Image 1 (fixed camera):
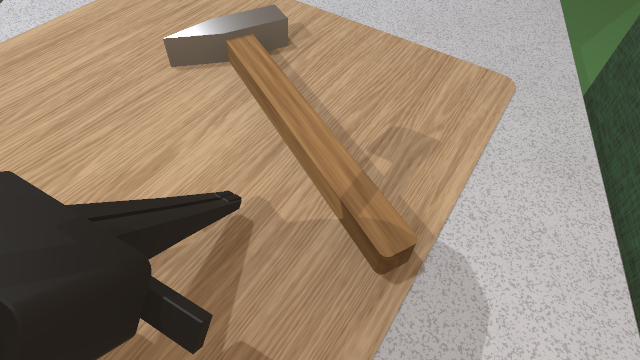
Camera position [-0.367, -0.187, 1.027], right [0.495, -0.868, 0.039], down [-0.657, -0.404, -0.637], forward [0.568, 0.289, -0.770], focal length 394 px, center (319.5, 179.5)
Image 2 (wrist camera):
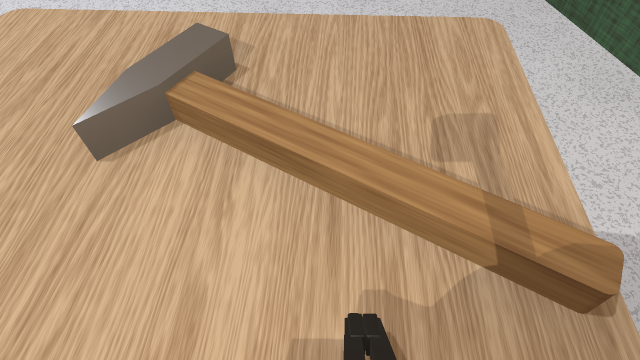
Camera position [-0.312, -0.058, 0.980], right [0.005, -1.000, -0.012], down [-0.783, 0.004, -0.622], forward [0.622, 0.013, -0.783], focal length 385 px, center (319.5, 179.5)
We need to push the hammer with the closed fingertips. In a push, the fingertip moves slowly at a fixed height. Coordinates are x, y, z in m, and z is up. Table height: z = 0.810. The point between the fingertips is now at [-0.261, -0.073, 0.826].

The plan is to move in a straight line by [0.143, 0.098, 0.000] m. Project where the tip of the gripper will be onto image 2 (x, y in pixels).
[191, 91]

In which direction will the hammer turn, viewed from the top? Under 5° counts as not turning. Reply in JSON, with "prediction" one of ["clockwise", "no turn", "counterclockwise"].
{"prediction": "counterclockwise"}

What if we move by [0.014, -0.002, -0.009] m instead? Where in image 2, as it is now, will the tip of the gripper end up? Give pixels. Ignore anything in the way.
[363, 296]
